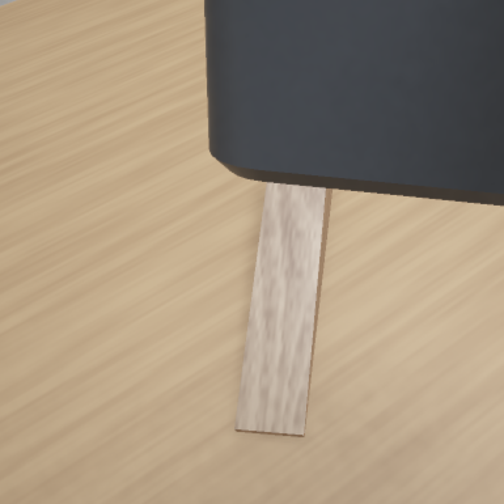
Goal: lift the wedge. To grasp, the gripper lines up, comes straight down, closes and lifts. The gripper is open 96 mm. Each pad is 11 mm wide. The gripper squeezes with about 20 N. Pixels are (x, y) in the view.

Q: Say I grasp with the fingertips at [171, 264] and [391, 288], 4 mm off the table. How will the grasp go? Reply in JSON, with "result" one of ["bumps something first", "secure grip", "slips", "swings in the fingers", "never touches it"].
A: {"result": "secure grip"}
